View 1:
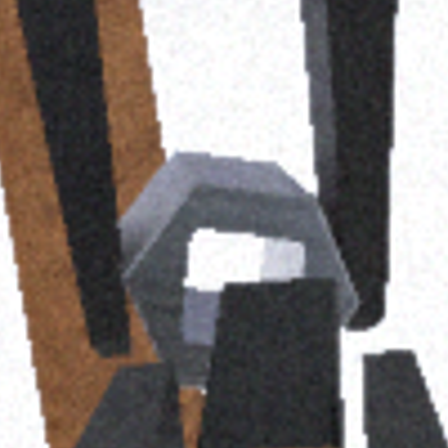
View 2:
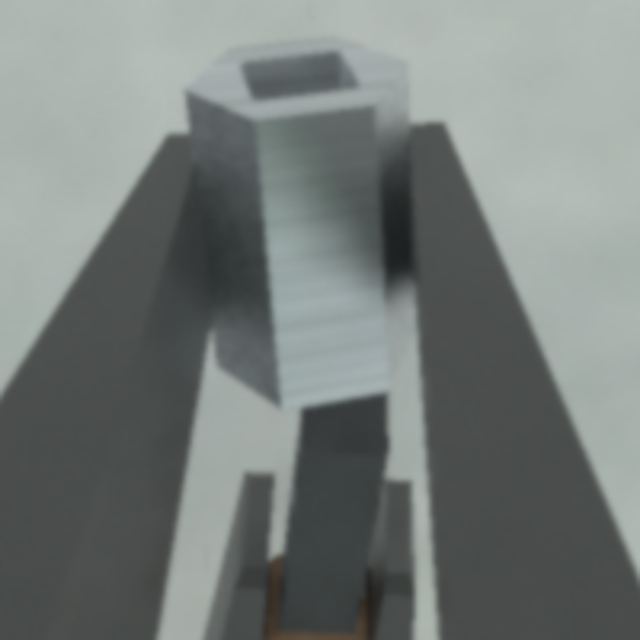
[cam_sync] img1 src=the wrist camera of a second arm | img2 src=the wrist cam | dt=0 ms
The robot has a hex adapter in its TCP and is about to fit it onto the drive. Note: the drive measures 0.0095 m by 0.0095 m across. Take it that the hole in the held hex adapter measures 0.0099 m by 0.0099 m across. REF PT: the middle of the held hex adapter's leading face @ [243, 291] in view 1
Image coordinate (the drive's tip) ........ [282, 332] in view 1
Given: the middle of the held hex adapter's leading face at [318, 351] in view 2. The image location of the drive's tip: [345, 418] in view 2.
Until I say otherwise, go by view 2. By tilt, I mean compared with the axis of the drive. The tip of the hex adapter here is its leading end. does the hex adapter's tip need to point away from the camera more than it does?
yes
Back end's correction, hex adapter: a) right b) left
a
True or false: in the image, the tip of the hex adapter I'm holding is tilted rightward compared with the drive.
True
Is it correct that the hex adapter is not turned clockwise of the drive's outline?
Yes
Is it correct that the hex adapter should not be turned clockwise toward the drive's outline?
No
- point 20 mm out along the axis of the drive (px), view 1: [288, 245]
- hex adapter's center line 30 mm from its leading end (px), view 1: [216, 243]
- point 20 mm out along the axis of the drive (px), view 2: [365, 283]
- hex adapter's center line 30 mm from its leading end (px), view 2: [298, 81]
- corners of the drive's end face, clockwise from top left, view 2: [302, 382], [388, 388], [389, 456], [299, 451]
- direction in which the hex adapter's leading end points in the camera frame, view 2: [0.02, 0.91, 0.42]
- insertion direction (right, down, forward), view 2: [-0.15, 0.80, 0.59]
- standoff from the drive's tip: 10 mm
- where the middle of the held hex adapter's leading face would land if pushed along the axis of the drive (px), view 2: [310, 415]
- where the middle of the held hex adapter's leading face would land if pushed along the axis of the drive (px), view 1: [237, 337]
